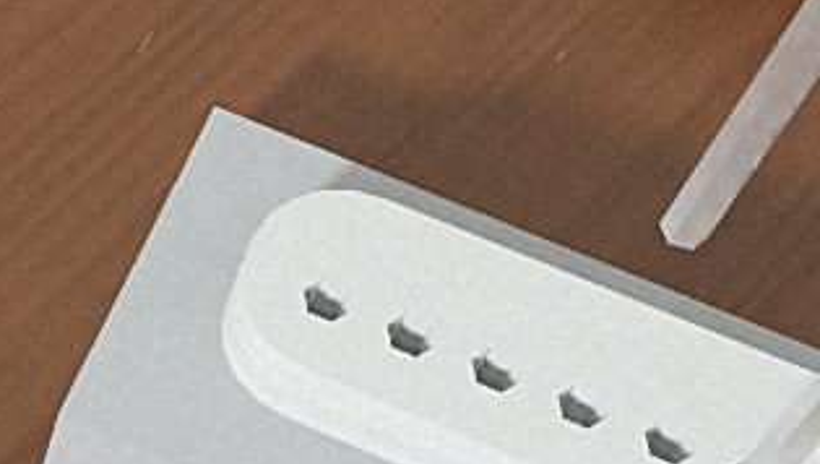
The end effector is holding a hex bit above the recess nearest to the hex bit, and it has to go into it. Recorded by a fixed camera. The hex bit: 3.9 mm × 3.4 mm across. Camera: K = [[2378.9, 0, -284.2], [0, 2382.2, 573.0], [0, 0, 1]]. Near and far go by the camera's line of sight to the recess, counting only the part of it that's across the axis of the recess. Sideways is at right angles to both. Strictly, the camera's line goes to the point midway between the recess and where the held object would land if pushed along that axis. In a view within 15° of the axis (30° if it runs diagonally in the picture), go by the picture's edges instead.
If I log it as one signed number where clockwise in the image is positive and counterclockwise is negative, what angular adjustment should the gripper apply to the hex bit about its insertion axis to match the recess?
8°
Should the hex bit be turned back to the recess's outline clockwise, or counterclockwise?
clockwise
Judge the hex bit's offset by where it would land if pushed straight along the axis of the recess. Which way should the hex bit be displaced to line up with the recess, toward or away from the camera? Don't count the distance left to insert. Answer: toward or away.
toward
